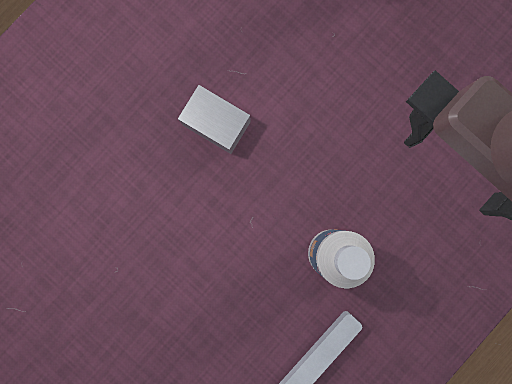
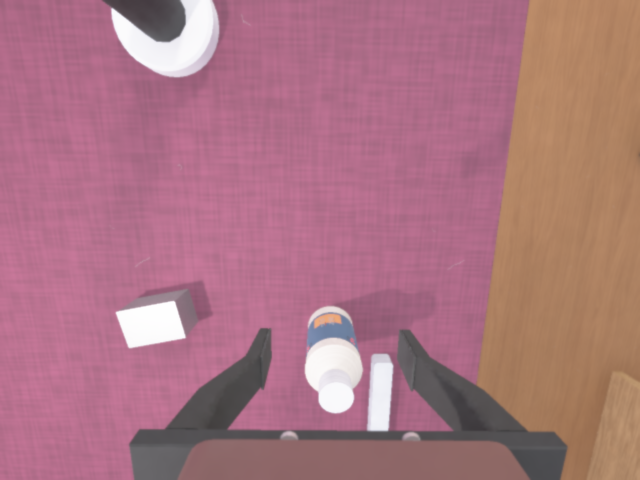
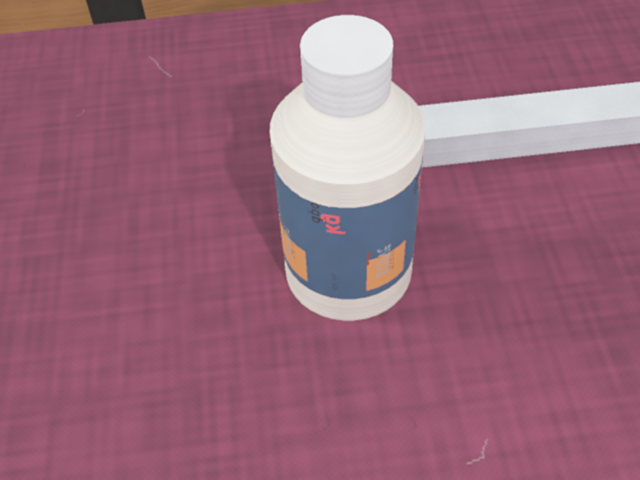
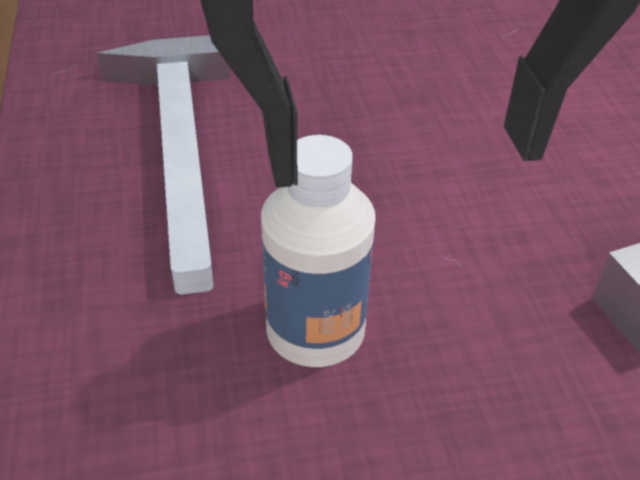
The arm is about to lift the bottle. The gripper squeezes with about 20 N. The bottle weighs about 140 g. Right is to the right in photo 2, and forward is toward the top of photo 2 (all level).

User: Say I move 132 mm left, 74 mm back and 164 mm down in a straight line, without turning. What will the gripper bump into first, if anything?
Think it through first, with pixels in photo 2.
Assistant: Path of the gripper's tip: [334, 343] to [205, 323]
Height above the table: 185 mm to 21 mm
After 204 mm, a finger hits the steel block at [179, 331].
Answer: The steel block
